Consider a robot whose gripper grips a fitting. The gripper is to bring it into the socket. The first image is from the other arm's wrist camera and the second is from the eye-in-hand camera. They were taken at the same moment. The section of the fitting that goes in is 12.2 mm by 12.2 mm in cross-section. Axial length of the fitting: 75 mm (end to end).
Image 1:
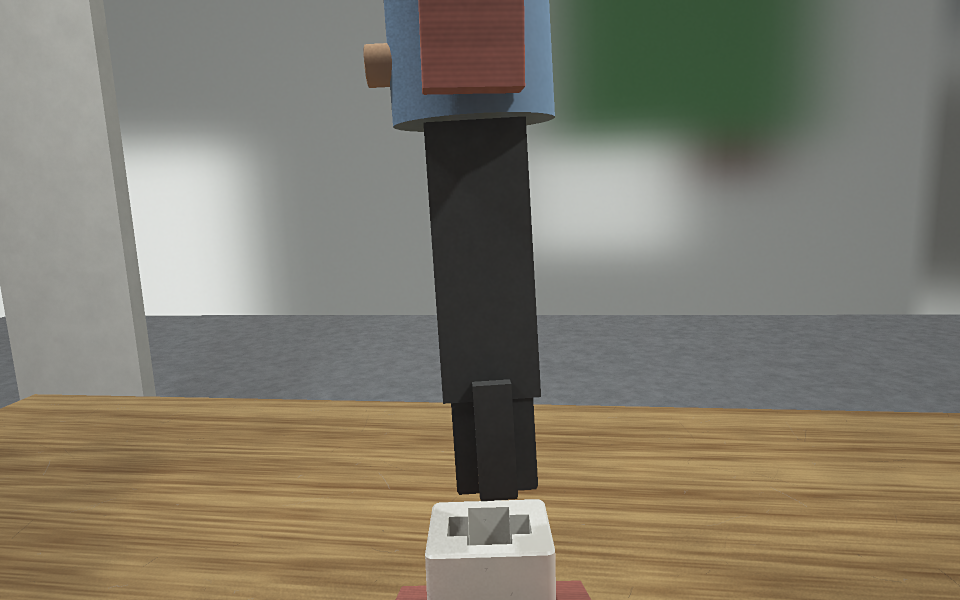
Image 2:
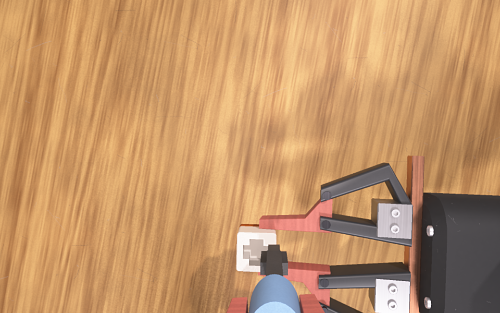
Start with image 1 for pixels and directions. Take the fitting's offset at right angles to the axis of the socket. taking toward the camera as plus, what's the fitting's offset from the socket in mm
+8.8 mm

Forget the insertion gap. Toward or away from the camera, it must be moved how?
Away from the camera

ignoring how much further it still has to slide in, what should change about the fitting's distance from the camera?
make it farther

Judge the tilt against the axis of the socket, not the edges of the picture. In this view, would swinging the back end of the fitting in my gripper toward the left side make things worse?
Yes

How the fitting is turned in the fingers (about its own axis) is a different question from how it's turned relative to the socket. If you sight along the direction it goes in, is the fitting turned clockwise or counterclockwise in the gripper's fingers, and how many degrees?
Clockwise, 4 degrees

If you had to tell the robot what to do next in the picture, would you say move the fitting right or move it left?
I'd say move it left.
